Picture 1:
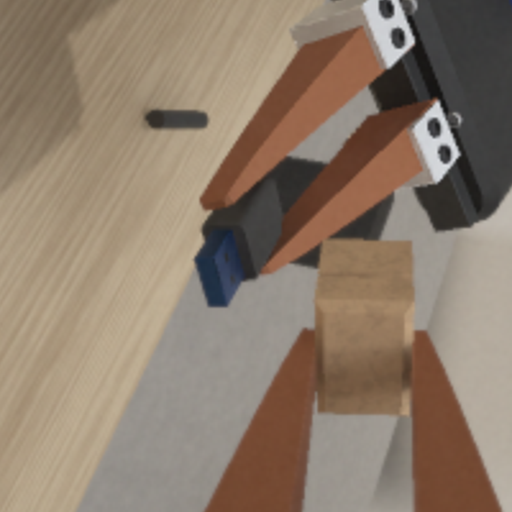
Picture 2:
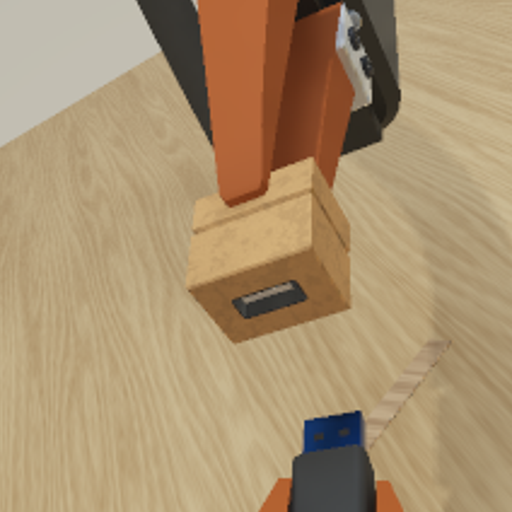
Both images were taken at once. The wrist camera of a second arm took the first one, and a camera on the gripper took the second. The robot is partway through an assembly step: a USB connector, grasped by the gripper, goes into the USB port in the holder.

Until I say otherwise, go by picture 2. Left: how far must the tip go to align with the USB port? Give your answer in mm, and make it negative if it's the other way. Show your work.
Tip at (334, 422), USB port at (269, 299)
Gap along the axis ≈ 5.7 mm
Pushed straight in, it lands at (334, 399)
Its miss has a component of 67.0 px right
Scale that way ≈ 5.19 px/mm
Offset = 67.0 / 5.19 = 12.9 mm
So: 12.9
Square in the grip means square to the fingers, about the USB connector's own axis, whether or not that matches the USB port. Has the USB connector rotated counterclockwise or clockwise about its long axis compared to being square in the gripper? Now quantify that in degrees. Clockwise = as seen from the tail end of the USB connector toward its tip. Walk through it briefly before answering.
Across its tip, its midline runs from (306, 427) to (363, 417)
Square in the fingers, that would run from (305, 421) to (364, 422)
So it's rolled about 15° counterclockwise
So: Counterclockwise, 15°
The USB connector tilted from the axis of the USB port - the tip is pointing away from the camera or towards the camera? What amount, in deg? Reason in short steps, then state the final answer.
If it were straight, the USB connector would be seen about 55° from end-on
It's seen about 45° from end-on
Its tail end leans 55 - 45 = 10° towards the camera, so its tip points away from the camera
So: Away, 10°
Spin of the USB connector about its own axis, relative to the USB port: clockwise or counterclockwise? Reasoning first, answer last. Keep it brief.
Across its tip, its midline runs from (306, 427) to (363, 417)
Matched to the USB port, that would run from (308, 430) to (362, 413)
So it's rolled about 9° clockwise
So: Clockwise
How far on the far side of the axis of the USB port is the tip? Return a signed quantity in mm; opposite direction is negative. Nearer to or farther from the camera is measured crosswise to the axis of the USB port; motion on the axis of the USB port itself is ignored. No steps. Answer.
29.2
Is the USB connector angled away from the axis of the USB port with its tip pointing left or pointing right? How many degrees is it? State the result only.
Right, 1°
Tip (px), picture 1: (210, 283)
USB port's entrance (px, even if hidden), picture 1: (366, 294)
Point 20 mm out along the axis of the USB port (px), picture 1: (369, 247)
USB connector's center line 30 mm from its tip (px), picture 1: (253, 213)
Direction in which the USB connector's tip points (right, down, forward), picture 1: [-0.20, 0.58, -0.79]
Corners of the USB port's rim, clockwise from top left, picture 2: (232, 301), (294, 280), (306, 298), (245, 318)
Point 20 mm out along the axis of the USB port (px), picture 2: (265, 390)
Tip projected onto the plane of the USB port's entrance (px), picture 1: (205, 298)
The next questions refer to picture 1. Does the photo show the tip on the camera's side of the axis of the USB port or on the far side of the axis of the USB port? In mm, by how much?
Far side, 7.9 mm
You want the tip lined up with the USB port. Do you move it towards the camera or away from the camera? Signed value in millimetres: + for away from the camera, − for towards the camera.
-7.9
